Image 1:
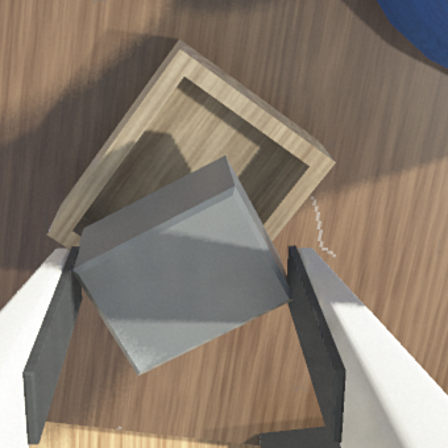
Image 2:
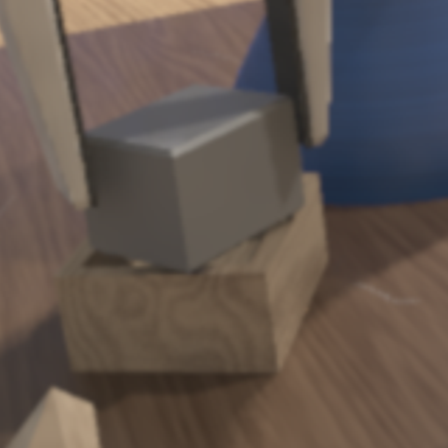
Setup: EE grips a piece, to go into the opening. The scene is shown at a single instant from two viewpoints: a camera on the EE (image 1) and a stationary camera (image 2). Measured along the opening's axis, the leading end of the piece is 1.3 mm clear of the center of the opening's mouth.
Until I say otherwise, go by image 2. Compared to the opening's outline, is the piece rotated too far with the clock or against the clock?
with

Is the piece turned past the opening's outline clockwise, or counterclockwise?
clockwise

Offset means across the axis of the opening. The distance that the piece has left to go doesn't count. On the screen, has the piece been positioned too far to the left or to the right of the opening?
It has been positioned too far to the right.

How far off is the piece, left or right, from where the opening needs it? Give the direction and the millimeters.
1 mm right

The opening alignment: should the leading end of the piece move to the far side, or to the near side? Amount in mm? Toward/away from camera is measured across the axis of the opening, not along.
far side, 8 mm

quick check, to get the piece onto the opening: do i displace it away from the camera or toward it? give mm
away from the camera, 8 mm

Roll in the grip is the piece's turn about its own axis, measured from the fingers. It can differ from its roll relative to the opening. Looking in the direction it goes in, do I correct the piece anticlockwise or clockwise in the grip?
clockwise

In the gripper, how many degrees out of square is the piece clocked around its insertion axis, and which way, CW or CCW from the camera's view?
27.8° CCW

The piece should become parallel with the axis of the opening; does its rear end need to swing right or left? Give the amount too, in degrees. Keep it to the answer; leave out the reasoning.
left, 0.8°

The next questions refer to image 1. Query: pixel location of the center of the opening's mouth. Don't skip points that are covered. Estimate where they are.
(189, 198)

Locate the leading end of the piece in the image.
(182, 239)

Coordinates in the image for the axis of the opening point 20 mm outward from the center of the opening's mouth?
(191, 236)

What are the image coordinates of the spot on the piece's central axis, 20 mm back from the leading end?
(184, 283)

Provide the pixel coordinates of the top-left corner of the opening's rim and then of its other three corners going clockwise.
(184, 76), (309, 166), (194, 311), (71, 230)

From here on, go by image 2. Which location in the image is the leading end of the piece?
(200, 231)

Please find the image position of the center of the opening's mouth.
(193, 221)

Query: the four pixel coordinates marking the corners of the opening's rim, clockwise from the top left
(146, 186), (295, 180), (249, 264), (80, 267)

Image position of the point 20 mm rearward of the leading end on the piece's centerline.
(185, 122)

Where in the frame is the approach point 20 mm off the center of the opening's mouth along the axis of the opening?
(177, 116)

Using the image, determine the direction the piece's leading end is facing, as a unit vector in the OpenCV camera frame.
[0.12, 0.93, 0.35]

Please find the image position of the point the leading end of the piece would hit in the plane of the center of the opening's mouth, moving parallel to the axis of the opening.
(201, 237)

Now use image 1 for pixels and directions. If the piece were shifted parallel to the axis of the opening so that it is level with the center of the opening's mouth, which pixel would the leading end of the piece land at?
(182, 237)

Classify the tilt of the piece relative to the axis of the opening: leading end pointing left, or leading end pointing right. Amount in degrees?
left, 0.8°
